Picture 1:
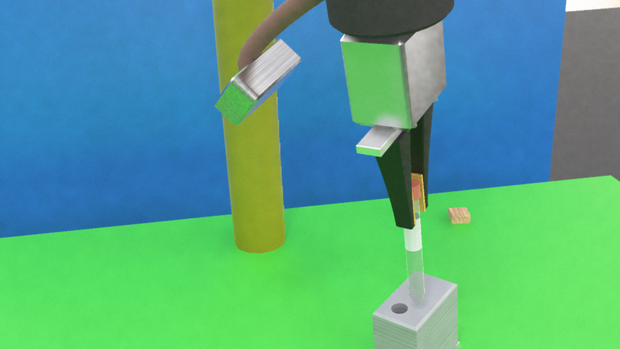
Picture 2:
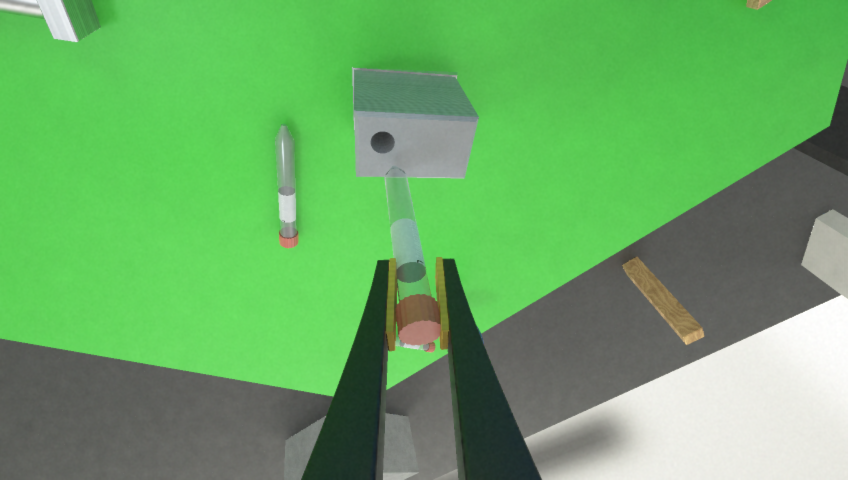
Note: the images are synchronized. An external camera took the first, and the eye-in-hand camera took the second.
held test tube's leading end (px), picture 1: [417, 304]
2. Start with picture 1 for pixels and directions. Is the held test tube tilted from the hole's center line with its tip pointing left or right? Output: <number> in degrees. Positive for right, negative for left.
1
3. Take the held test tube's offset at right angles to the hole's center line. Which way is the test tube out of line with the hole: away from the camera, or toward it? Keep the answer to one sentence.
It is out of line toward the camera.
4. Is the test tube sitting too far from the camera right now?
No
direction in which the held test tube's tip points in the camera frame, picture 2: [-0.15, -0.68, 0.72]
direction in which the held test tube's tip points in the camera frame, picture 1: [0.13, 0.89, 0.45]
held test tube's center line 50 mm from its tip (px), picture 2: [403, 226]
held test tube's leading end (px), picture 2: [394, 167]
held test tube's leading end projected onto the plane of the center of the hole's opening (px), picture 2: [393, 163]
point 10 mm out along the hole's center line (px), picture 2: [383, 152]
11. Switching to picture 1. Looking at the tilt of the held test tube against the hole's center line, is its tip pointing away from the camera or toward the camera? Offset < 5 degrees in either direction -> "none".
none
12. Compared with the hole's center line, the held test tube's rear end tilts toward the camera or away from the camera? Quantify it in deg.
away, 1 degree
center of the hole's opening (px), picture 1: [399, 308]
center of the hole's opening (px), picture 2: [382, 142]
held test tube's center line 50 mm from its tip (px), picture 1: [413, 248]
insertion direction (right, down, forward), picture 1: [0.11, 0.88, 0.46]
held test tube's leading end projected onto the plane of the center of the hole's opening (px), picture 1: [417, 309]
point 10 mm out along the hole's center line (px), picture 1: [398, 298]
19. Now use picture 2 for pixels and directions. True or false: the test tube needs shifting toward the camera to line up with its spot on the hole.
True
